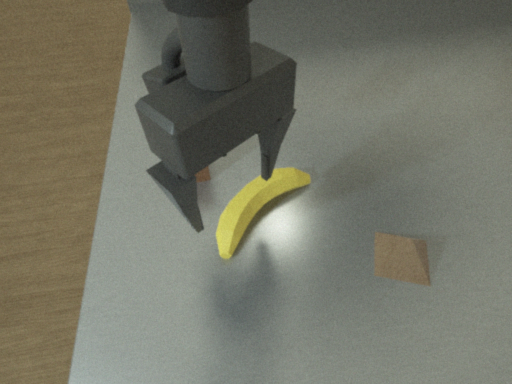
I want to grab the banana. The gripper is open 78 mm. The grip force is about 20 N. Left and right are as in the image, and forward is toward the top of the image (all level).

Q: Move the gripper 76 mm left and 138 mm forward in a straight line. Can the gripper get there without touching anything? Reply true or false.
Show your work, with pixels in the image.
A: Path of the gripper's tip: (234, 202) to (175, 112)
Height above the table: 55 mm to 55 mm
Nothing is in the way.
Answer: true
